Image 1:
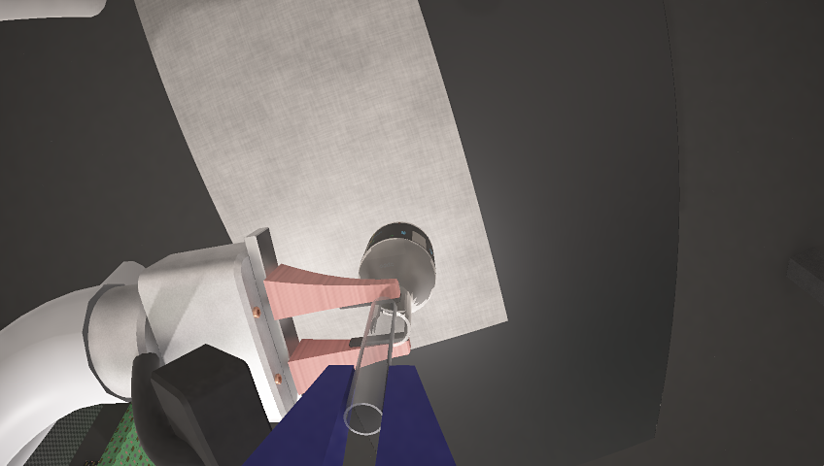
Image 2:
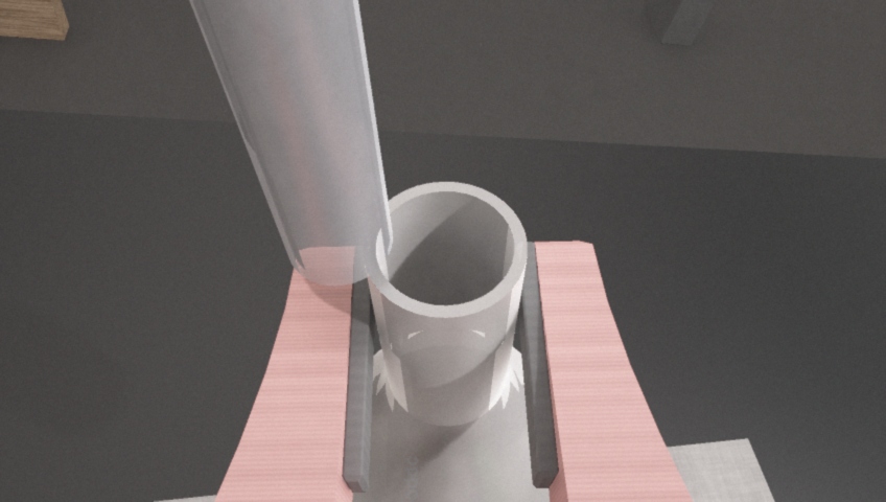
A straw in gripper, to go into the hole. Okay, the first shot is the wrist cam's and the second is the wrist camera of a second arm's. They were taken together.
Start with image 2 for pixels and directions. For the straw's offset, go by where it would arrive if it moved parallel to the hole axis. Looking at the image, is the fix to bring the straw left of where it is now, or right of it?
The fix is to bring it right.
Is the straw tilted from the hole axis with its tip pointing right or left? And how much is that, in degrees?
right, 1°
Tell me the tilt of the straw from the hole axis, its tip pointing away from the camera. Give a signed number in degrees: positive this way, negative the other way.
0
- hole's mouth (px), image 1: (390, 329)
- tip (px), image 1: (383, 308)
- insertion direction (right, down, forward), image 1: [0.01, -0.24, 0.97]
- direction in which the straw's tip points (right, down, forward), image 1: [0.01, -0.23, 0.97]
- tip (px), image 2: (340, 240)
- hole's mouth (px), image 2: (445, 245)
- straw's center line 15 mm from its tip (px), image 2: (313, 138)
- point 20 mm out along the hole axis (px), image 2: (442, 104)
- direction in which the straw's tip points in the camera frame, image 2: [0.02, 0.56, 0.83]
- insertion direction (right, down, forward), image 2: [0.01, 0.56, 0.83]
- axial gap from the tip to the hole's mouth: 2.1 mm
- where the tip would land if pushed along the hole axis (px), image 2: (342, 252)
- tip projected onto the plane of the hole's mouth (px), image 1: (384, 306)
